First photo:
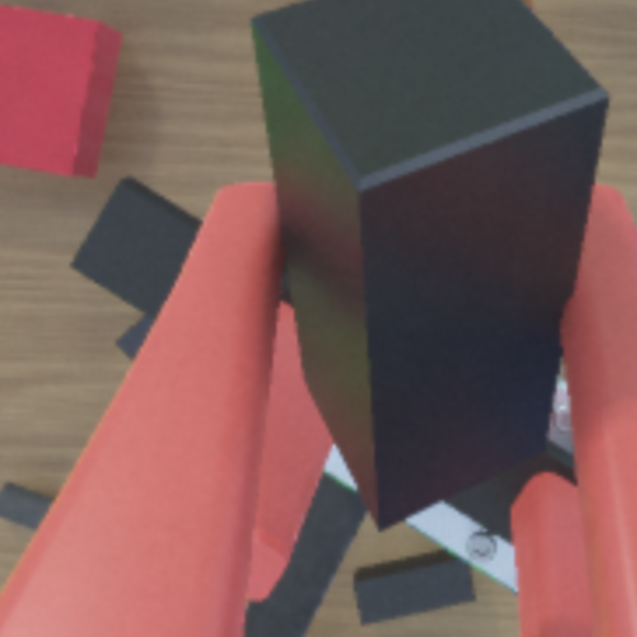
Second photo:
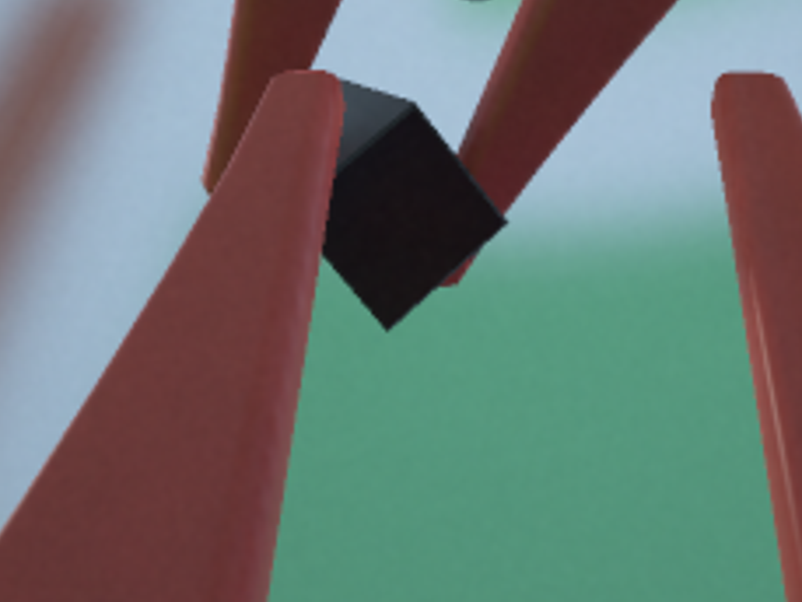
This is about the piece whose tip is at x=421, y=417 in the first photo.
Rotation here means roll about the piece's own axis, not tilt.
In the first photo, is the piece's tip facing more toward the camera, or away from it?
away
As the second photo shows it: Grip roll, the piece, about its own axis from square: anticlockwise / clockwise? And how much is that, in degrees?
clockwise, 27°
